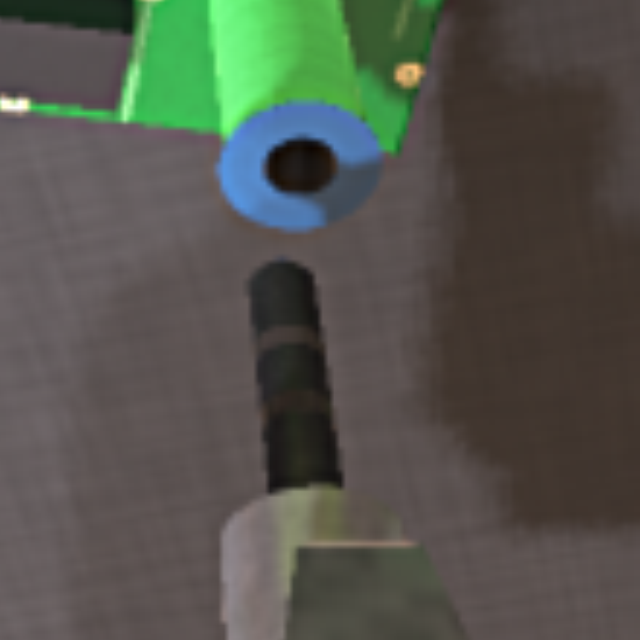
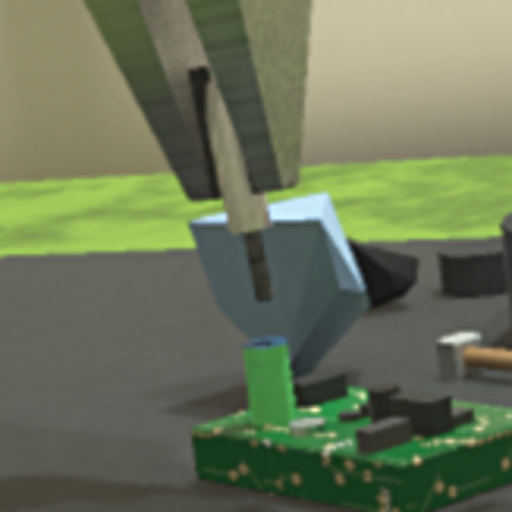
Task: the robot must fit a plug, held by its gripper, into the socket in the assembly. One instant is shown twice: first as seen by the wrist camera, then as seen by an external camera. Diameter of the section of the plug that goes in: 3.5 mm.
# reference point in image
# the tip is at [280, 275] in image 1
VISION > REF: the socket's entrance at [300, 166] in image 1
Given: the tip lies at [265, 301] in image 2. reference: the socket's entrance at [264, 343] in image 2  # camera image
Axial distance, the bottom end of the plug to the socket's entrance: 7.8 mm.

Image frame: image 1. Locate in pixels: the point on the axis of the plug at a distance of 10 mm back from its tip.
[302, 457]
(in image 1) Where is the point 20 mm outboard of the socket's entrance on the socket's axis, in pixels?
[353, 483]
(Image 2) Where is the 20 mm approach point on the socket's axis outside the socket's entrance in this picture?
[251, 240]
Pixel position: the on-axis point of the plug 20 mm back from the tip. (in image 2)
[244, 198]
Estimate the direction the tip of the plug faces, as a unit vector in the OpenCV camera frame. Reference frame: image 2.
[0.20, 0.98, 0.02]
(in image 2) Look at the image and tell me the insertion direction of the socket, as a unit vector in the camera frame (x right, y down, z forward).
[0.13, 0.99, 0.10]
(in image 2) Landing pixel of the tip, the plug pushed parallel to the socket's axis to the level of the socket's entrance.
[270, 341]
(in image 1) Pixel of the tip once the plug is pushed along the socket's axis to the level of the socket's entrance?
[265, 167]
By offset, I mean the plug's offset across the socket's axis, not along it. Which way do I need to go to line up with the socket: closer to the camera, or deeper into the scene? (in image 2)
Closer to the camera.
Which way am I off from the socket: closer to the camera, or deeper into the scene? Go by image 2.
Deeper into the scene.
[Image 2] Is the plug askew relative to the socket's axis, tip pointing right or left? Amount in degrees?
Right, 4°
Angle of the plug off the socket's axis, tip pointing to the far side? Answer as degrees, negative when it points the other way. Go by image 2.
-4
